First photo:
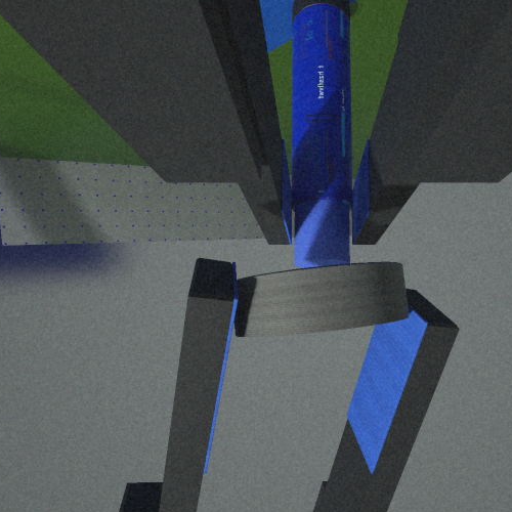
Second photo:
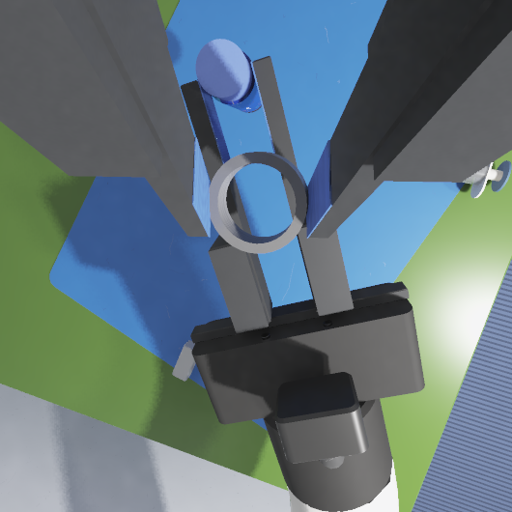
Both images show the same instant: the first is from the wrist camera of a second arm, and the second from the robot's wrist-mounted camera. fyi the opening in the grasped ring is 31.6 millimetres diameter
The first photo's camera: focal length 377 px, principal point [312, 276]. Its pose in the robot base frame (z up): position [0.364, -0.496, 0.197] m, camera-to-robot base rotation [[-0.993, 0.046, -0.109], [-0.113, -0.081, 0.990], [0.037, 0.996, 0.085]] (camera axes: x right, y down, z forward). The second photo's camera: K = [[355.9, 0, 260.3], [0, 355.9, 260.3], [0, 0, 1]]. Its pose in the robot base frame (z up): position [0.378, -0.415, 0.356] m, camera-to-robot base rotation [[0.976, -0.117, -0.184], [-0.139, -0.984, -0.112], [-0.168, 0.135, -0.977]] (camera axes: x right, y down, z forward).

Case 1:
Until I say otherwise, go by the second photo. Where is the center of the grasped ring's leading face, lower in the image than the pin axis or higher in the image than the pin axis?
Lower
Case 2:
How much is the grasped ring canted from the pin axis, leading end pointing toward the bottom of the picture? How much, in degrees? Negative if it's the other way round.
2.7
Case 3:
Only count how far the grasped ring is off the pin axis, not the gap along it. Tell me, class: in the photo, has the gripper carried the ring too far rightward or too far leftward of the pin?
It has carried it too far rightward.
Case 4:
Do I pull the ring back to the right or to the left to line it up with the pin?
left
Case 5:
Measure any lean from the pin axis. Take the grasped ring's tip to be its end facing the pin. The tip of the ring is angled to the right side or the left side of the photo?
It is angled to the right side.
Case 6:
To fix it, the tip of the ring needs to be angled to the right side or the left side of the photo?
It needs to be angled to the left side.
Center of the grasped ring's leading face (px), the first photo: [316, 274]
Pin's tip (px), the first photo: [322, 264]
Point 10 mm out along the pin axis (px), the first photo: [322, 290]
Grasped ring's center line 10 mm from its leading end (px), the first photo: [320, 316]
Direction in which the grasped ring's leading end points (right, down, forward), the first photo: [-0.11, -0.99, 0.07]
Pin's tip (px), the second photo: [221, 68]
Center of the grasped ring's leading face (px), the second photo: [261, 200]
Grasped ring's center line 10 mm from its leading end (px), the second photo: [257, 204]
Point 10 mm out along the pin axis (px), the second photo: [216, 64]
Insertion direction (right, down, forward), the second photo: [0.07, -0.35, 0.94]
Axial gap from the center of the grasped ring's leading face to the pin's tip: 12 mm
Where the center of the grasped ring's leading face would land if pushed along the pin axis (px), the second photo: [263, 195]
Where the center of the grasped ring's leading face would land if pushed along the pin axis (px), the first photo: [316, 223]
